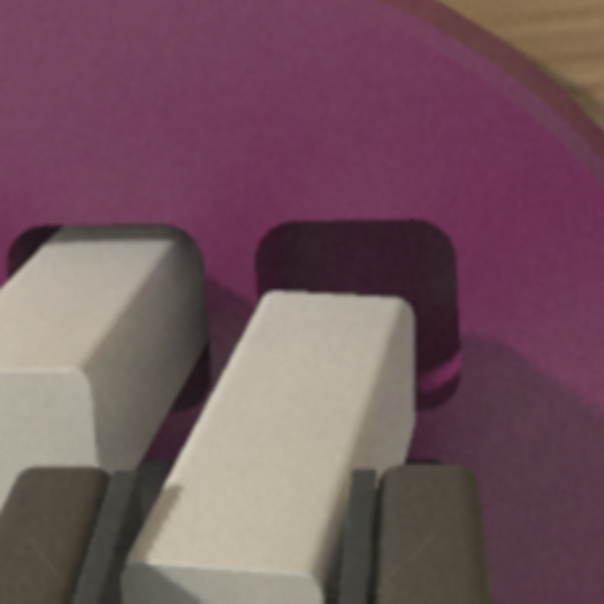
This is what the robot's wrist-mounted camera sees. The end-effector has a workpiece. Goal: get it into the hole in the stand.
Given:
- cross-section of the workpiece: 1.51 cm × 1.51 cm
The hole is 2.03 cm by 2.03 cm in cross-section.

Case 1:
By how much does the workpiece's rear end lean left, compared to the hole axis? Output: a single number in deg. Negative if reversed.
1
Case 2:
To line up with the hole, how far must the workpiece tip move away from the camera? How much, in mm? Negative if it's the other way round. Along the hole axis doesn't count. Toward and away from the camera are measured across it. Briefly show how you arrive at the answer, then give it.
Tip at (338, 363), hole at (358, 316)
Gap along the axis ≈ 3.4 mm
Pushed straight in, it lands at (343, 349)
Its miss has a component of 35.7 px away from the camera
Scale that way ≈ 9.35 px/mm
Offset = 35.7 / 9.35 = 3.8 mm
=> -3.8
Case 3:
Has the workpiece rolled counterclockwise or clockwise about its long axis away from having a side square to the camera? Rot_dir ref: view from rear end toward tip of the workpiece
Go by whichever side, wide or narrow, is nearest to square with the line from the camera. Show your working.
Across its tip, its midline runs from (263, 358) to (413, 367)
Square to the camera, that would run from (267, 335) to (409, 391)
So it's rolled about 20° counterclockwise
=> counterclockwise
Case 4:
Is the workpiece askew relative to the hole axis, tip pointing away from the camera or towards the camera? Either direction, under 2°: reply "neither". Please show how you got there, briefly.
Tip at (338, 363)
30 mm back along its center line: (262, 556)
If it were straight, that would be at (284, 522)
The difference has a component of 40.7 px away from the camera
At about 11.51 px/mm, that's 40.7 / 11.51 = 3.5 mm
Its rear end leans asin(3.5 / 30) = 7° that way, so its tip points towards the camera
=> towards
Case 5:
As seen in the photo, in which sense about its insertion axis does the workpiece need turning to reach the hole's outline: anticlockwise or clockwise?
anticlockwise
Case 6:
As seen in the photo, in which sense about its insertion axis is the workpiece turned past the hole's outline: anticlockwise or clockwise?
clockwise
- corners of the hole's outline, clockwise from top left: (252, 221), (455, 217), (463, 410), (264, 412)
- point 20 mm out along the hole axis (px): (328, 405)
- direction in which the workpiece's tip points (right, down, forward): [0.12, -0.27, 0.96]
